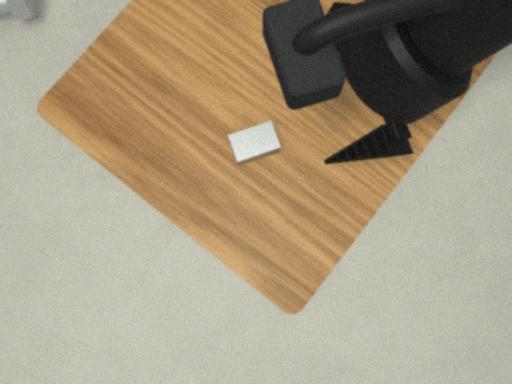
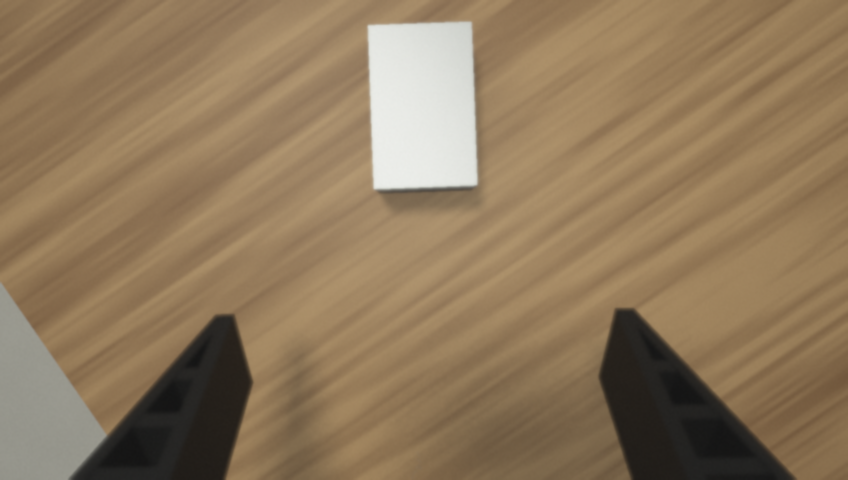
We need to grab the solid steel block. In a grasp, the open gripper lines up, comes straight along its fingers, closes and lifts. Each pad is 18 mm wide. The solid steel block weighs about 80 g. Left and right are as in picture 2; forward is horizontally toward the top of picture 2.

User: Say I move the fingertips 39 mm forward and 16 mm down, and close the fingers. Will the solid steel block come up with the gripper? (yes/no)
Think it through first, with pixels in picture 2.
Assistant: Open fingertips: (267, 147) and (583, 143)
Their height above the table: 12 mm
Way in: clear.
The fingers overlap it by 7 mm from their tips.
Width at the pads: 20 mm
Once gripped, the pads press on it head-on.
Weight: about 80 g
Center of mass: (422, 112)
The pads can hold that.
Answer: yes
